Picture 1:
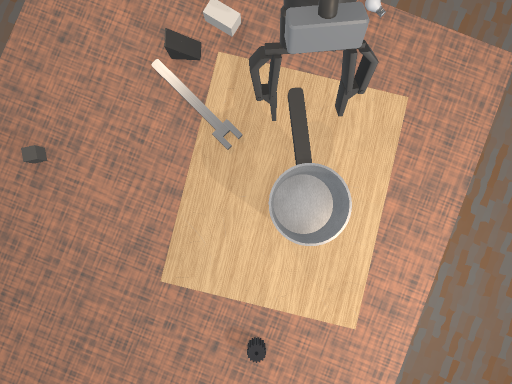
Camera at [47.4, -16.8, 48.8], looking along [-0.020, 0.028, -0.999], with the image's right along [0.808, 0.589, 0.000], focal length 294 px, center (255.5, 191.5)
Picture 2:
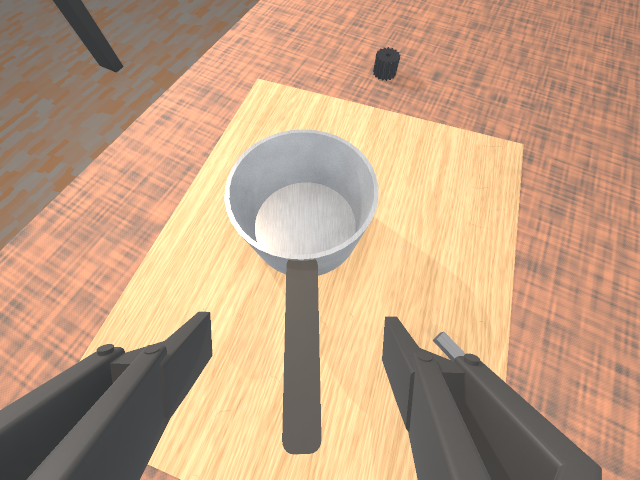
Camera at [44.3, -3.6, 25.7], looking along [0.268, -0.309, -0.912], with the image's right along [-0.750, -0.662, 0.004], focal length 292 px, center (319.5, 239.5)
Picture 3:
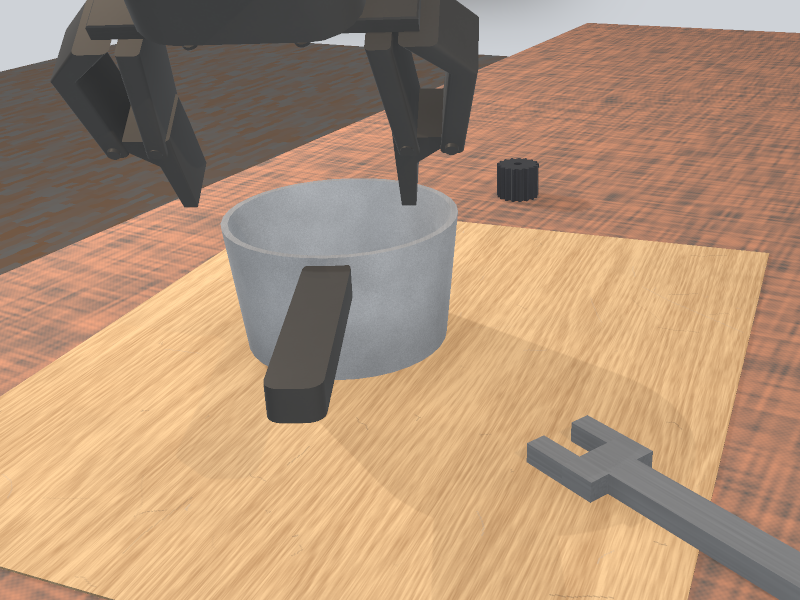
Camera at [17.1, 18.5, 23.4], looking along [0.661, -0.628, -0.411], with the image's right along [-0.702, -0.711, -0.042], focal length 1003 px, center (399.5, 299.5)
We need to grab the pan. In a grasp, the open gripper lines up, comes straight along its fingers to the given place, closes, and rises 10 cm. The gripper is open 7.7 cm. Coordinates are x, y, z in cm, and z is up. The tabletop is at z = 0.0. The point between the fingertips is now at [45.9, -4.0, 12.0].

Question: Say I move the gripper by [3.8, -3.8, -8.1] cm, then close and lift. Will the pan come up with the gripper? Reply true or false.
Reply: true

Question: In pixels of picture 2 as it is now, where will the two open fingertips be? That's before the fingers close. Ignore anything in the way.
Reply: [252, 274] and [351, 276]

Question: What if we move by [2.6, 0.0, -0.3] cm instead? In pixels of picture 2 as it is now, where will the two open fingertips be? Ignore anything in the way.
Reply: [178, 297] and [338, 301]

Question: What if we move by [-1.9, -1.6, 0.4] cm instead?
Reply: [264, 334] and [441, 339]
